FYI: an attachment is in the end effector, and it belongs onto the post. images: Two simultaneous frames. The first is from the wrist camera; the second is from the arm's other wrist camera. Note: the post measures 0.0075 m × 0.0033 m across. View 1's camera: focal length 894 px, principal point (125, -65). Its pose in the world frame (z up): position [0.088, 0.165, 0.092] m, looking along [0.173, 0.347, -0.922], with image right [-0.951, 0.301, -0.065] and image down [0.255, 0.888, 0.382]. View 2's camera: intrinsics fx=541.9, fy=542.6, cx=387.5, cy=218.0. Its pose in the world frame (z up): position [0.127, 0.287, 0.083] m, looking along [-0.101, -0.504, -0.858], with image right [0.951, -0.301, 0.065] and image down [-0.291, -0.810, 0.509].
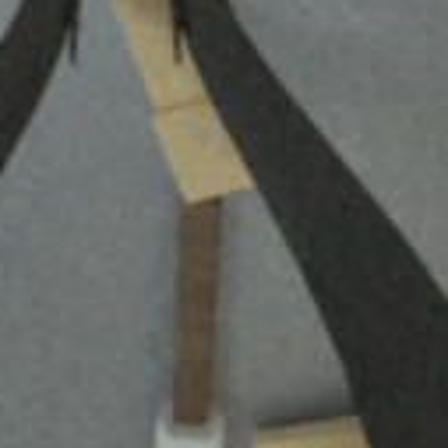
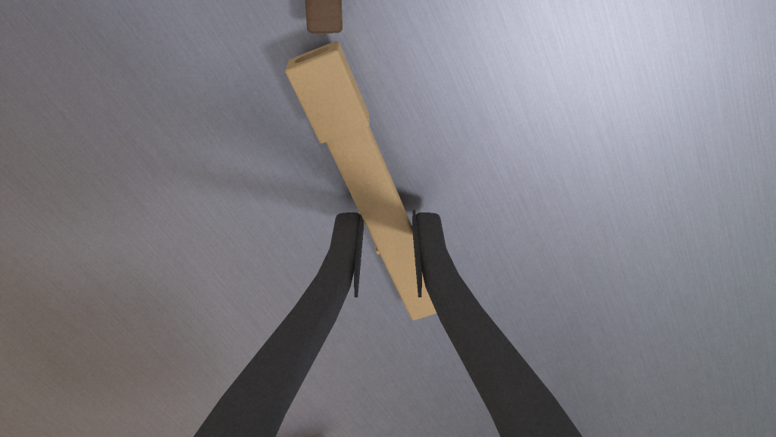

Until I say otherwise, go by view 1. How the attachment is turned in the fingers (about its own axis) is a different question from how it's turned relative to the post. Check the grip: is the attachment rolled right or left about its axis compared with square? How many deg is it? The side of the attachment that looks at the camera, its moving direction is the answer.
3.5° left

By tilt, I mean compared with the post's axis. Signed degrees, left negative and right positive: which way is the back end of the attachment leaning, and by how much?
-21.0°

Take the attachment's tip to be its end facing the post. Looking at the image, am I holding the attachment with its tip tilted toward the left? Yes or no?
No
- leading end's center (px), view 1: (219, 181)
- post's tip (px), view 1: (201, 196)
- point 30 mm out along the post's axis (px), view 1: (207, 47)
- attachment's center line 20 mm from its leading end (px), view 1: (181, 85)
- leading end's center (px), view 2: (311, 55)
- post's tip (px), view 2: (325, 32)
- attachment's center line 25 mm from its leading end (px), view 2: (356, 153)
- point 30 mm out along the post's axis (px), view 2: (331, 161)
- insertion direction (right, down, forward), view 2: [0.00, -0.86, -0.51]
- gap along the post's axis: 4.4 mm
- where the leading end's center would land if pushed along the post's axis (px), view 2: (310, 33)
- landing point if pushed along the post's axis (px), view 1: (218, 202)
